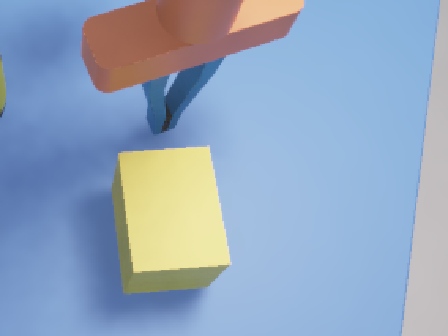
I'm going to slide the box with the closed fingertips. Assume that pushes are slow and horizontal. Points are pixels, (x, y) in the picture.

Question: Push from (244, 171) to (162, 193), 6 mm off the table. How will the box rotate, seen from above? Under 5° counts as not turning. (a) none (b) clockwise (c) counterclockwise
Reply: c
